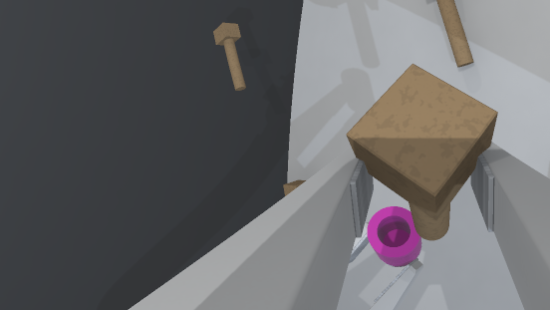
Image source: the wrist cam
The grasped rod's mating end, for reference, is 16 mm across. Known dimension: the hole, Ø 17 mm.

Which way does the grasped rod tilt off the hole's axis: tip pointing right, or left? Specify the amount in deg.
1.7° right
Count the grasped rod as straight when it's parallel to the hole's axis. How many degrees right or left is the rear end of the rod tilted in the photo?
1.7° left.
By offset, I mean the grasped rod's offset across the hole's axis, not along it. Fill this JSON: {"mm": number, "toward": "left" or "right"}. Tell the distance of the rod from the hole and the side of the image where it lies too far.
{"mm": 19.3, "toward": "right"}
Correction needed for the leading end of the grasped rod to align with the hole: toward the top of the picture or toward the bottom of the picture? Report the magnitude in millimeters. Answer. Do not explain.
0.8 mm up
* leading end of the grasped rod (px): [431, 224]
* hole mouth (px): [393, 231]
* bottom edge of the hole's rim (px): [392, 247]
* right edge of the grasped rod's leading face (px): [449, 224]
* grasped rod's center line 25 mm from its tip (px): [430, 208]
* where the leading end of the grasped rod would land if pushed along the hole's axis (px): [431, 233]
